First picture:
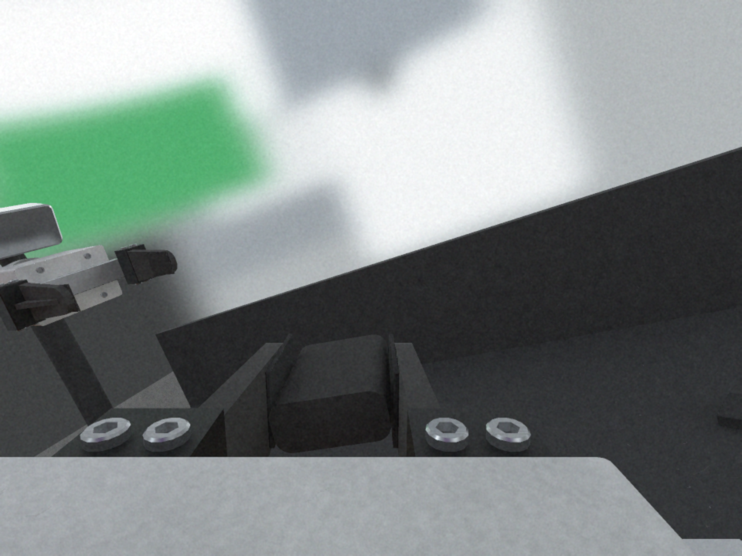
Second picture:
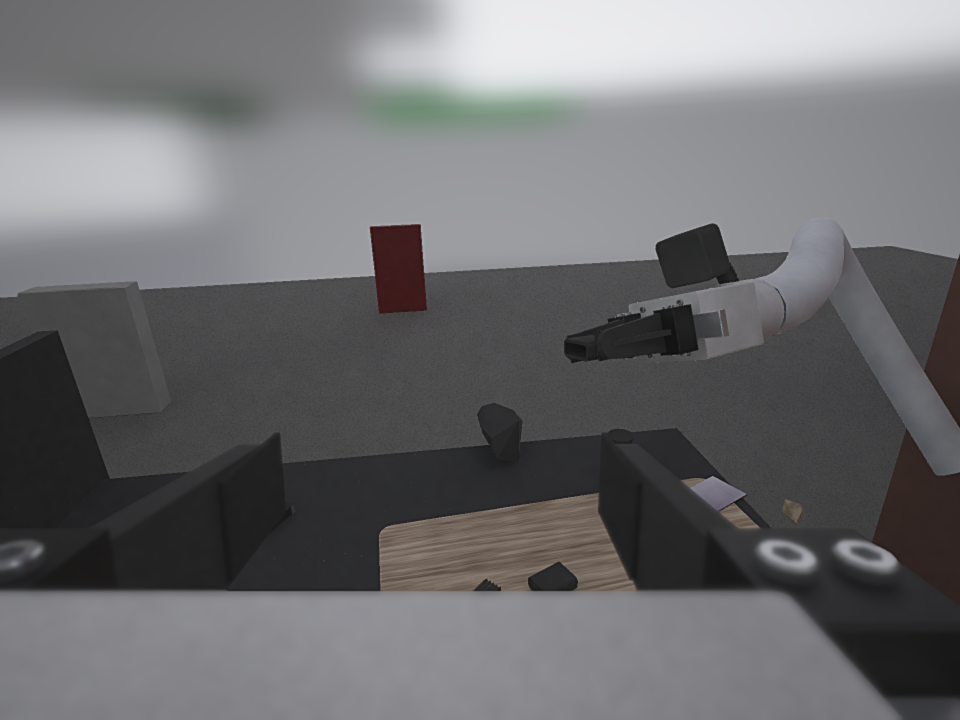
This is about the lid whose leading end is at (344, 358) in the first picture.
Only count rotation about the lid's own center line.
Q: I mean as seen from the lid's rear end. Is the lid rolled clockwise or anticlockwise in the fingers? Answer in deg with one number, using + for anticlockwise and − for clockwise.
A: 11

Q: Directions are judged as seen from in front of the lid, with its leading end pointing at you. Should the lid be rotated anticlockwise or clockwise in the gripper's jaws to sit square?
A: anticlockwise

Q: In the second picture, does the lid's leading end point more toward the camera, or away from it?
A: toward

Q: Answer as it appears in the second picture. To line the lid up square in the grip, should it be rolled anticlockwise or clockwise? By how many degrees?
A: anticlockwise, 11 deg
